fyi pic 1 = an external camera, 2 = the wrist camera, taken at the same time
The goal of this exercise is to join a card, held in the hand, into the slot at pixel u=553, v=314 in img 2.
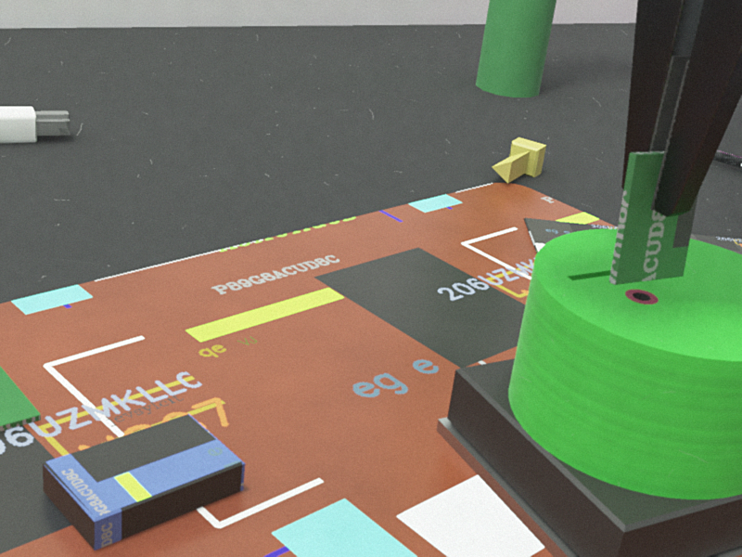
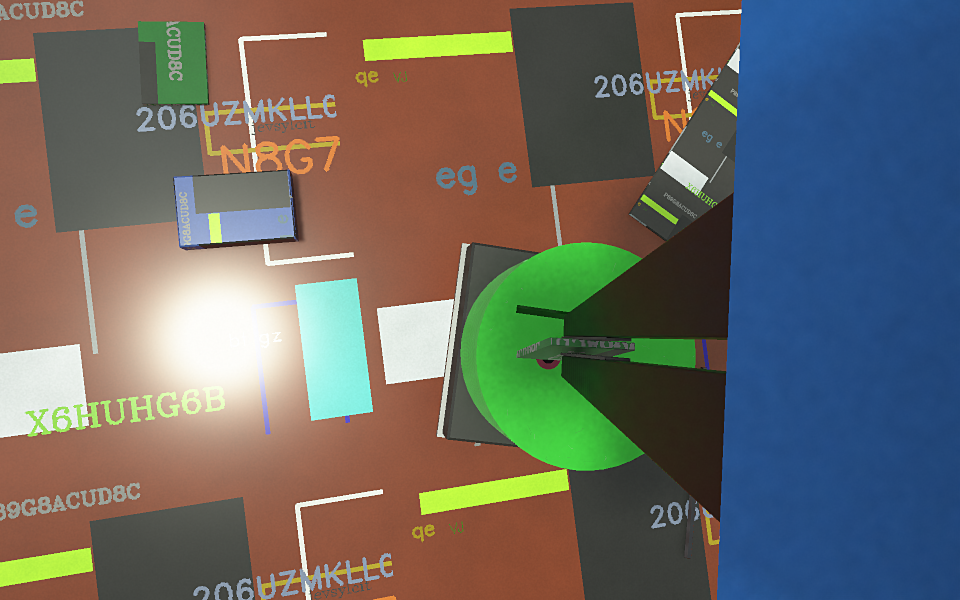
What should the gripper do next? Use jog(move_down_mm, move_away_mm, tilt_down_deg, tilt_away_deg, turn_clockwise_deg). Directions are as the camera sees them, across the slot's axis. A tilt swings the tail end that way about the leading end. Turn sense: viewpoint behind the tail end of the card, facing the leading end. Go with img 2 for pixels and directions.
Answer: jog(-13.5, 1.4, 8, -4, 4)
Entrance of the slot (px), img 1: [607, 273]
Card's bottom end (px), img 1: [646, 279]
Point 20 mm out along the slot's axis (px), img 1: [623, 201]
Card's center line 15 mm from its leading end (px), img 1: [656, 221]
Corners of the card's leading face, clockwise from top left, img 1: [608, 282], [676, 274], [683, 276], [615, 285]
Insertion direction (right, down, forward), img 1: [-0.11, 0.89, 0.43]
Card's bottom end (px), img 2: [553, 356]
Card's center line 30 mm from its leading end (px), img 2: [590, 344]
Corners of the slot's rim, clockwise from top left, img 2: [517, 304], [590, 315], [589, 323], [516, 312]
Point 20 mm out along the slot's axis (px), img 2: [572, 311]
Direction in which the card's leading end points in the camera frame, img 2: [-0.22, 0.17, 0.96]
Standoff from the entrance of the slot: 4.7 mm
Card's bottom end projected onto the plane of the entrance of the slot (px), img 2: [549, 356]
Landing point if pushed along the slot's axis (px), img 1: [642, 296]
